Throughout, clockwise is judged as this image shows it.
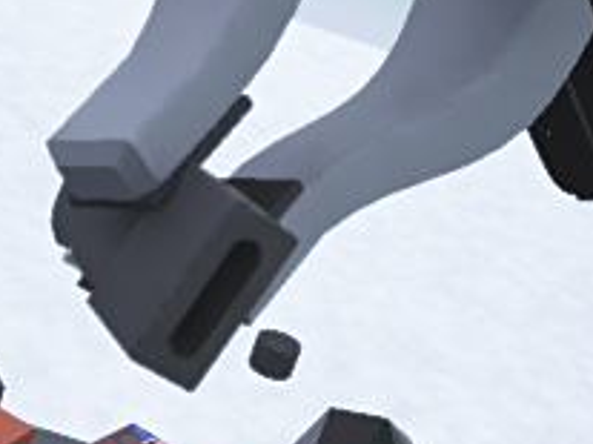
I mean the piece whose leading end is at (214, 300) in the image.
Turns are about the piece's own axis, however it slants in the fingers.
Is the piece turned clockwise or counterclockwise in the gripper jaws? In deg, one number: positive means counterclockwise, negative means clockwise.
+21

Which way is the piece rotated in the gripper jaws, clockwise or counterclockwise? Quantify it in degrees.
counterclockwise, 21 degrees
